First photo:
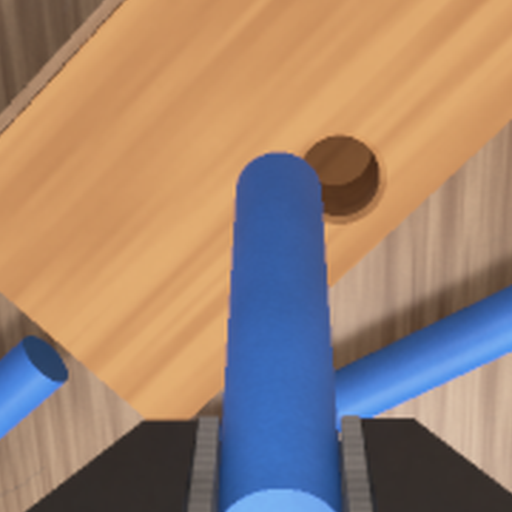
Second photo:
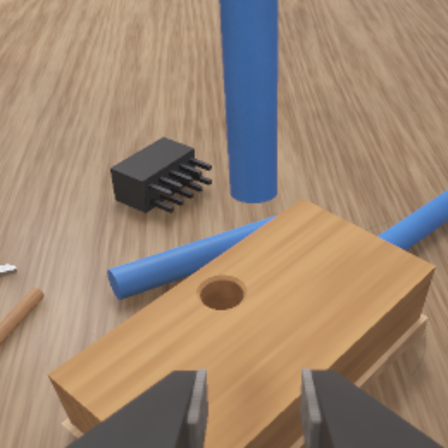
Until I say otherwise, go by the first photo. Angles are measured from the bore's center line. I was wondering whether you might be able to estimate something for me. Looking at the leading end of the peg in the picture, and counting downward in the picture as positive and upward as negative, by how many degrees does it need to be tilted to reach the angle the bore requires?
+9°

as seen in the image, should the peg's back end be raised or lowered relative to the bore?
it should be raised.

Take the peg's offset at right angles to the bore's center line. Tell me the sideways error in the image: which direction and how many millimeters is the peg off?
Left, 11.2 mm

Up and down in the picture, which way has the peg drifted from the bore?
Up

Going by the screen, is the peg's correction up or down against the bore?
The correction is down on the screen.

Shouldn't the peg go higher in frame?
No
